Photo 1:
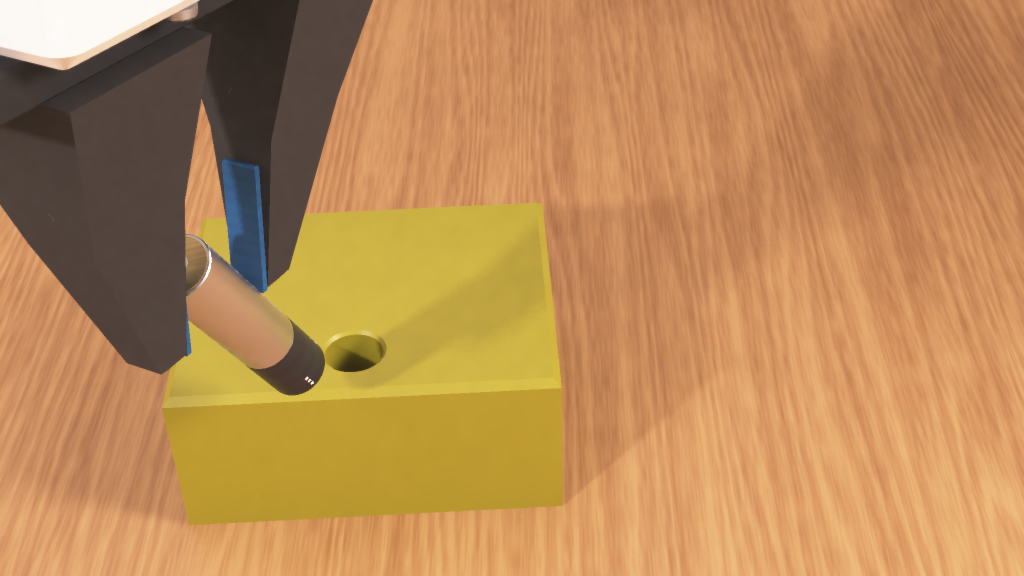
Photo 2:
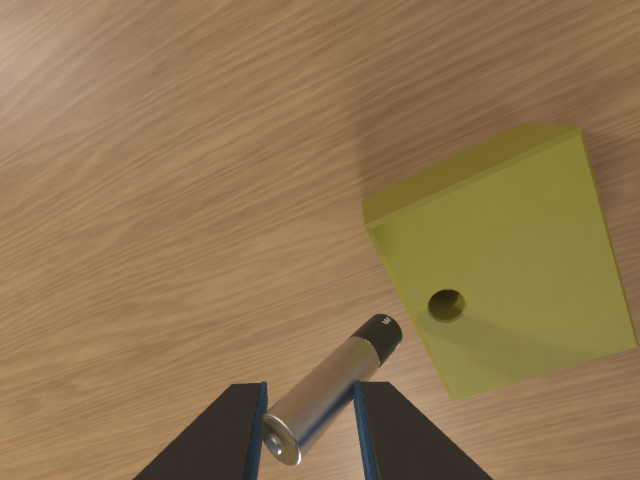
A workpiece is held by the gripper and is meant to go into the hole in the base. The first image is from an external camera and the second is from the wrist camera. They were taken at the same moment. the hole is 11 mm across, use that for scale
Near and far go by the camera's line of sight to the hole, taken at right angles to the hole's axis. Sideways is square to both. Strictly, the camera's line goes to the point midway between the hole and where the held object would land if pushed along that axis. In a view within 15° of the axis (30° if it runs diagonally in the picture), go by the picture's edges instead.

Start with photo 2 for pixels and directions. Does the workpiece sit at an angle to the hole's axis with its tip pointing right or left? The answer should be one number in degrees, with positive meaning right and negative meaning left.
29

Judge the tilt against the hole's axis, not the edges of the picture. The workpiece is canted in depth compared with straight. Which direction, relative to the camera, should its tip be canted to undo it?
Toward the camera

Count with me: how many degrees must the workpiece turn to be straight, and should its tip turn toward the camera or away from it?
14 degrees, toward the camera.
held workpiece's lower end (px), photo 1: [297, 367]
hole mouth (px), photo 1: [353, 350]
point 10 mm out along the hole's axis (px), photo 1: [348, 308]
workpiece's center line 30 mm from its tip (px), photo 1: [220, 301]
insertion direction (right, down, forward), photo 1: [0.03, 0.79, 0.61]
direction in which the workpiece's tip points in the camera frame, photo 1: [0.27, 0.39, 0.88]
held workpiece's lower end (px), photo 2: [385, 330]
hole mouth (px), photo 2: [447, 306]
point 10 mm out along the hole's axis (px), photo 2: [456, 325]
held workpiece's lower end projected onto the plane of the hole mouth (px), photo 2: [382, 307]
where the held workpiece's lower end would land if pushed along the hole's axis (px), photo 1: [305, 419]

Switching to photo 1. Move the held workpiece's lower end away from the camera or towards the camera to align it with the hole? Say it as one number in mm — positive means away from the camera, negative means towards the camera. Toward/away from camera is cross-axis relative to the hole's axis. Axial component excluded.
17

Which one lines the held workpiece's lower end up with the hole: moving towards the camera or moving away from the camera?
away
